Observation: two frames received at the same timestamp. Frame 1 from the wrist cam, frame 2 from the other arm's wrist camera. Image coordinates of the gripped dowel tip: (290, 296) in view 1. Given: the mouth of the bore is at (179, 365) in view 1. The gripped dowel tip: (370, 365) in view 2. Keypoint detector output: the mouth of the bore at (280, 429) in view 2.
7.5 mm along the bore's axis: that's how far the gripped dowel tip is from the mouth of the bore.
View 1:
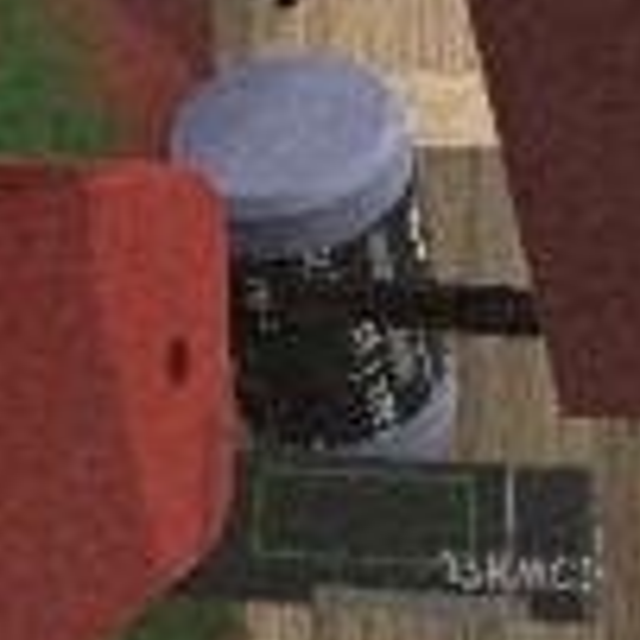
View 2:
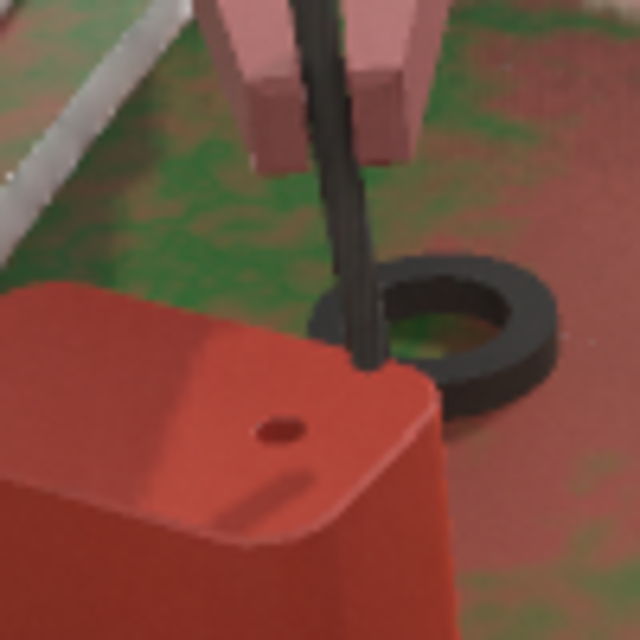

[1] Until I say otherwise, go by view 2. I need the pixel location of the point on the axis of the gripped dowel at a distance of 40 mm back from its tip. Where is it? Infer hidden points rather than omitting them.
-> (315, 23)
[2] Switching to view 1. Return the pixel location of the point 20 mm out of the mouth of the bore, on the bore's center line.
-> (397, 376)
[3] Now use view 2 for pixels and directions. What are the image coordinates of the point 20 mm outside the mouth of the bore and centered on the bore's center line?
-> (260, 269)
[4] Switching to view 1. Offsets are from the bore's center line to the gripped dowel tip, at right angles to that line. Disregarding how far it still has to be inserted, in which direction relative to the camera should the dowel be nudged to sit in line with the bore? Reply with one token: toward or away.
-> toward
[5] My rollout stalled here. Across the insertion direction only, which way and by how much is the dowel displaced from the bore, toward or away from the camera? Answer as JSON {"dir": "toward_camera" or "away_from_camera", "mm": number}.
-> {"dir": "away_from_camera", "mm": 8.0}
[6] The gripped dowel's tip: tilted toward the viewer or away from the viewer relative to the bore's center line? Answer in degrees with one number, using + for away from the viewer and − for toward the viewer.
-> +2.1
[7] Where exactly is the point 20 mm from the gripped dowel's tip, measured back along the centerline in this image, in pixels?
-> (501, 311)
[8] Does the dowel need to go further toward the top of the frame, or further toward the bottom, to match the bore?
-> Further toward the bottom
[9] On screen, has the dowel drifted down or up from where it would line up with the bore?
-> Up
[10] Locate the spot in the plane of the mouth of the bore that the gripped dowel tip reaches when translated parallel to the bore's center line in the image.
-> (214, 292)
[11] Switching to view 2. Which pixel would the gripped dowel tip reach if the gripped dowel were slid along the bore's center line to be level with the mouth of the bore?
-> (376, 424)
